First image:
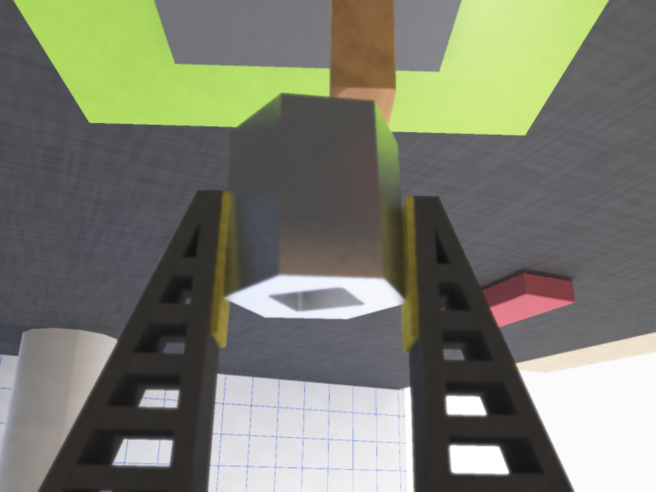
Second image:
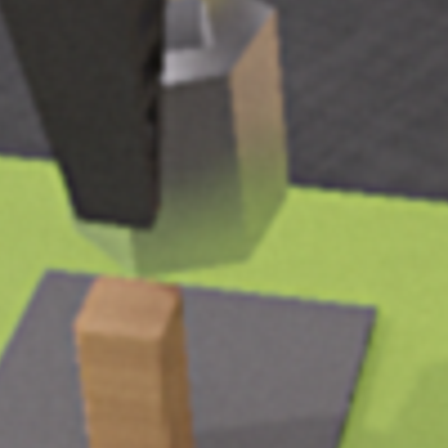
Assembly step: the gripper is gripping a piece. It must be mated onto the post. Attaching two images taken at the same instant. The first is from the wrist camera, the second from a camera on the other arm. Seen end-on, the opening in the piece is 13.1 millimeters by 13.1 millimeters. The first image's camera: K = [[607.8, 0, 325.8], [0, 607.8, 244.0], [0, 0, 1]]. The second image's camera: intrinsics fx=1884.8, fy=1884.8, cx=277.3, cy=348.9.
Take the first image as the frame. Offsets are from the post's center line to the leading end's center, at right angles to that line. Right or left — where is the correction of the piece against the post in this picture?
Right
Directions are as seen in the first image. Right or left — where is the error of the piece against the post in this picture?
Left
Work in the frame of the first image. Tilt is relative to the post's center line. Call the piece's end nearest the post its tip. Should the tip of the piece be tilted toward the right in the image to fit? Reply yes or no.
yes
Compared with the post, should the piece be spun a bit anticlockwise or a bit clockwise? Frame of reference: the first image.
clockwise
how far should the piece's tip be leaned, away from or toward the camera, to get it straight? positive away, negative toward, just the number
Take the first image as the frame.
+1.7°
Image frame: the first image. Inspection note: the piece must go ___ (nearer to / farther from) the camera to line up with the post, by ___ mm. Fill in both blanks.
Farther from, 6.5 mm
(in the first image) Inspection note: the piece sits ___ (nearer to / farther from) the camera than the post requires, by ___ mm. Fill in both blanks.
Nearer to, 6.5 mm
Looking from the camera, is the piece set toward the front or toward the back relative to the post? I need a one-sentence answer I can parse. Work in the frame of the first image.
It is set toward the front.
